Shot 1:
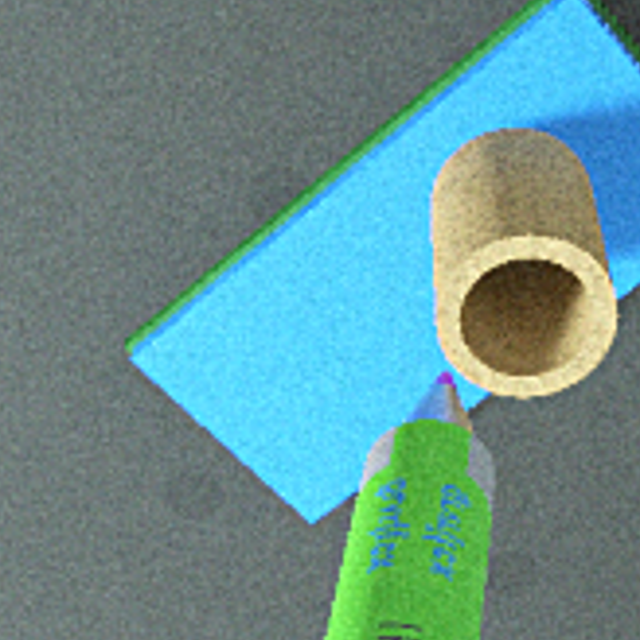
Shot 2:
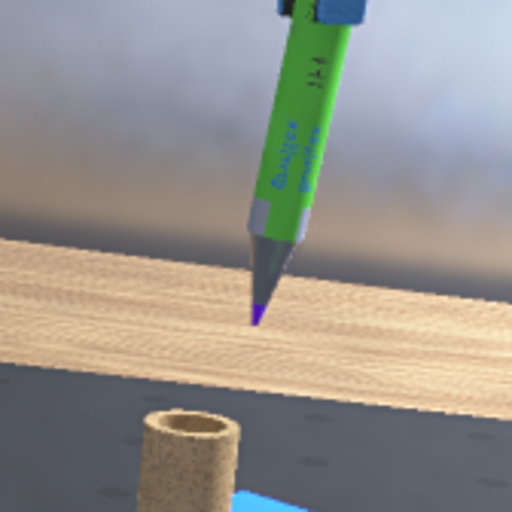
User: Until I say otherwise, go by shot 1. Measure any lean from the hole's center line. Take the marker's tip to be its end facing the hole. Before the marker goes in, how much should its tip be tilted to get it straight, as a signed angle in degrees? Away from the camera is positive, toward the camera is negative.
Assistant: -2.6°
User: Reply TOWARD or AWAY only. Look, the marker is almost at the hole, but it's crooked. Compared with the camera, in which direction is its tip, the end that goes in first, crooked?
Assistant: AWAY
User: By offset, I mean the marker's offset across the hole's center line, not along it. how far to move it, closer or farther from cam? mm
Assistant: farther, 8 mm
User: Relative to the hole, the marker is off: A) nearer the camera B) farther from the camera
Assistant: A
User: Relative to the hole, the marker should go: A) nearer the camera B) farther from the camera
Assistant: B
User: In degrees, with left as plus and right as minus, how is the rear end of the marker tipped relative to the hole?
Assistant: +5.6°
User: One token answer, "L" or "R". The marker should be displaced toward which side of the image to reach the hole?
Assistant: R
